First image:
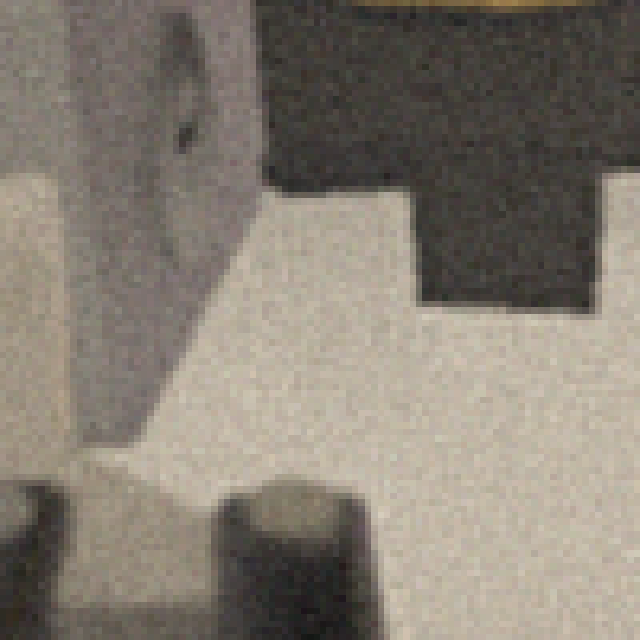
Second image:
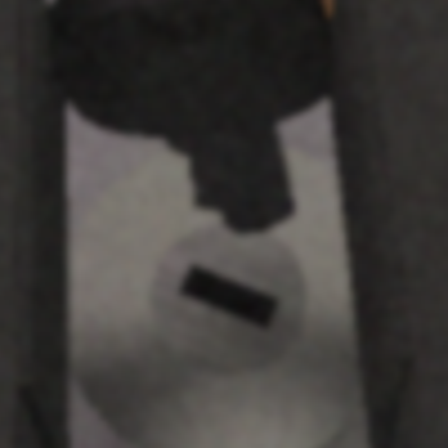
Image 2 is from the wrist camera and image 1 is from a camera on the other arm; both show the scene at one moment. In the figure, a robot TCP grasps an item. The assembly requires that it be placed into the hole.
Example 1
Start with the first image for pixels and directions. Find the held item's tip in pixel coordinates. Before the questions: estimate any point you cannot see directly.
[261, 168]

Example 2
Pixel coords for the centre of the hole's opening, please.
[187, 135]

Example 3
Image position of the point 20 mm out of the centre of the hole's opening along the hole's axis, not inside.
[344, 129]

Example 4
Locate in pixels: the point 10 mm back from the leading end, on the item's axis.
[340, 163]

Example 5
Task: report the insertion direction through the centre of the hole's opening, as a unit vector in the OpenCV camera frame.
[-0.97, 0.03, 0.23]

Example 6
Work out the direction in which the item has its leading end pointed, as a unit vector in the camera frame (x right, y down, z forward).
[-0.99, 0.06, 0.14]

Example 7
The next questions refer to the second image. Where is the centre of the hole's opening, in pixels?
[228, 296]

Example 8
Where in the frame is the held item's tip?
[250, 219]

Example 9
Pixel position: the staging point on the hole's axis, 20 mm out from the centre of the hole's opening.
[216, 218]

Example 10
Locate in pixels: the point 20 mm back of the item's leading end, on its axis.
[216, 117]

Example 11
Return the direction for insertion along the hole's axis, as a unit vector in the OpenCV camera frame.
[0.07, 0.48, 0.87]

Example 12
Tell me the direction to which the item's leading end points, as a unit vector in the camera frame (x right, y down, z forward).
[0.16, 0.52, 0.84]

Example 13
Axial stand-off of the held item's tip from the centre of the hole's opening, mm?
9 mm

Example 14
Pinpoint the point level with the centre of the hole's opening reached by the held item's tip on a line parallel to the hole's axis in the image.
[253, 254]

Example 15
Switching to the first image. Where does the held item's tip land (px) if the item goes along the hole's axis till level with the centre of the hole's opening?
[190, 171]

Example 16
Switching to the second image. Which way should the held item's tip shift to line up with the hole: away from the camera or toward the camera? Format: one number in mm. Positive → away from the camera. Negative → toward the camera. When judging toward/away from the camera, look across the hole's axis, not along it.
-4

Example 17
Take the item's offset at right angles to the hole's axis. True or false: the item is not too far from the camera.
False

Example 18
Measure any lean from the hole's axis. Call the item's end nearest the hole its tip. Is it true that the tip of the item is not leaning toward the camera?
No

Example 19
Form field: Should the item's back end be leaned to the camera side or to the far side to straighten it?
The back end should be leaned 3° to the camera side.

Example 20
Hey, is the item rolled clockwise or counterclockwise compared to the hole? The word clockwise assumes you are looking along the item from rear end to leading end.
counterclockwise

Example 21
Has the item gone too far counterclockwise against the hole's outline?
Yes

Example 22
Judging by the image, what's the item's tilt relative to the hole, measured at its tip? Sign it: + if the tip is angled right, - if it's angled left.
5°

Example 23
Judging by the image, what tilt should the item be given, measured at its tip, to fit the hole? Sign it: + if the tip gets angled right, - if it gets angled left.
-5°
